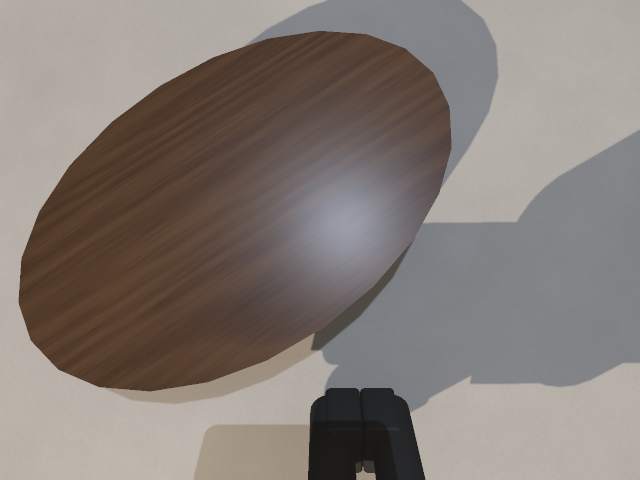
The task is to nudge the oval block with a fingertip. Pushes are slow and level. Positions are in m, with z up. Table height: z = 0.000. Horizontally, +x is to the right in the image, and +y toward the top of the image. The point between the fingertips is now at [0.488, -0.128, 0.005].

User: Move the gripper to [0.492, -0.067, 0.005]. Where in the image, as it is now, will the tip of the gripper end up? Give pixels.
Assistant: [369, 210]

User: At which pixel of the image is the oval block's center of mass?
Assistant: [249, 216]

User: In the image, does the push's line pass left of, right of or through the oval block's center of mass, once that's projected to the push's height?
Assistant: Right of it

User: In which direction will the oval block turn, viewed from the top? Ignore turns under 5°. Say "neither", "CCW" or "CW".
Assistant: CCW
